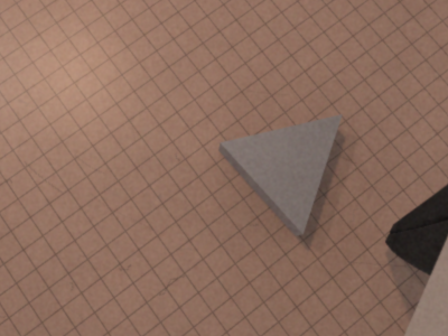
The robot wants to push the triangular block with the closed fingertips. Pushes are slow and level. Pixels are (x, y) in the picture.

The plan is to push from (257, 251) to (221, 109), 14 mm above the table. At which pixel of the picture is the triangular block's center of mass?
(285, 166)

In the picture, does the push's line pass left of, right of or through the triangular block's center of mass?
Left of it

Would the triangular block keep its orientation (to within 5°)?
No
